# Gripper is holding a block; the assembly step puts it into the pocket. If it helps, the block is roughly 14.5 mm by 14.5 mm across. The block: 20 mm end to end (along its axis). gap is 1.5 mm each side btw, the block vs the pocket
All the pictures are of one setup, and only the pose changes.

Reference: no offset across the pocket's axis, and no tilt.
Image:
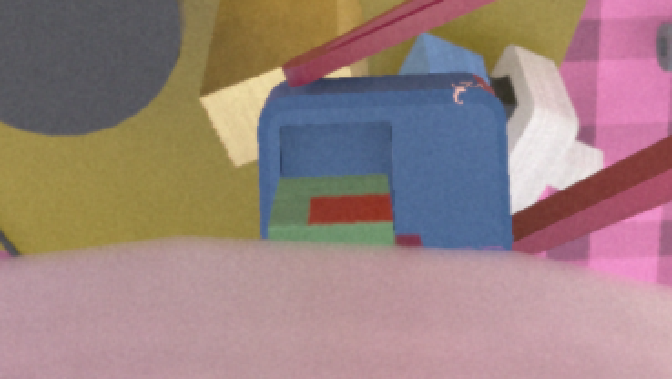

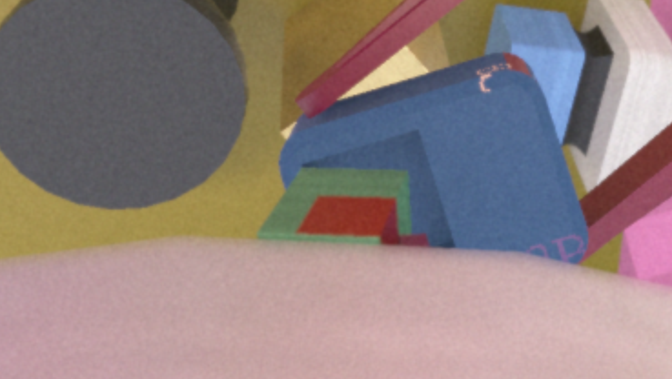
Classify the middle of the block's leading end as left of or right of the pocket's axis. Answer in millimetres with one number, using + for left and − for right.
2.4

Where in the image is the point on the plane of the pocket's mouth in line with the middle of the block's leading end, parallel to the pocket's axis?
(362, 200)

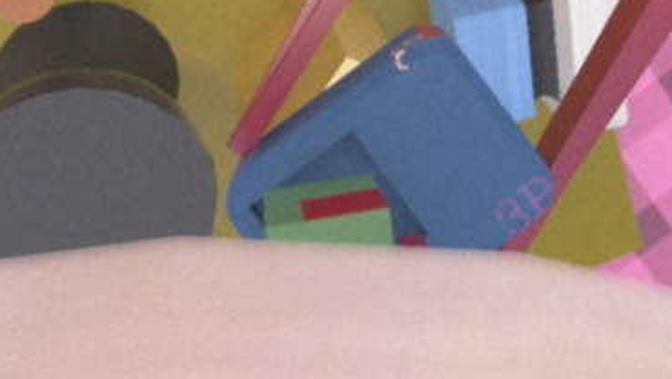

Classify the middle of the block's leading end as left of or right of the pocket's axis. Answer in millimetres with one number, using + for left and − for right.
1.8

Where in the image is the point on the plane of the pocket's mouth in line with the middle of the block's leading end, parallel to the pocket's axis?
(324, 230)
